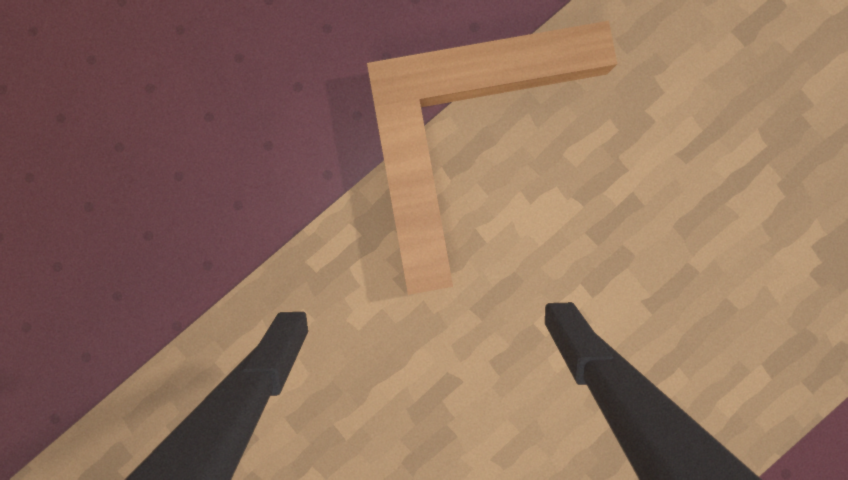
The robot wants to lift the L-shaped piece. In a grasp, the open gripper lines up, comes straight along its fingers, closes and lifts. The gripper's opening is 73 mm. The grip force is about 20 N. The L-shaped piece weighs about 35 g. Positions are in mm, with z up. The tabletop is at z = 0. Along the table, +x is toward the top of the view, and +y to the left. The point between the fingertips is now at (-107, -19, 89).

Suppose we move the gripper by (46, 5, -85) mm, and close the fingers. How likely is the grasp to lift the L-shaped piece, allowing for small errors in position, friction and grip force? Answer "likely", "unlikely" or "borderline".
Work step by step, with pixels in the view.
Open fingertips: (341, 204) and (490, 199)
Their height above the table: 4 mm
Way in: clear.
The fingers overlap it by 10 mm from their tips.
Width at the pads: 22 mm
Once gripped, the pads press on it about 10° from head-on.
Weight: about 35 g
Center of mass: (457, 124)
The pads can hold that.
Answer: likely
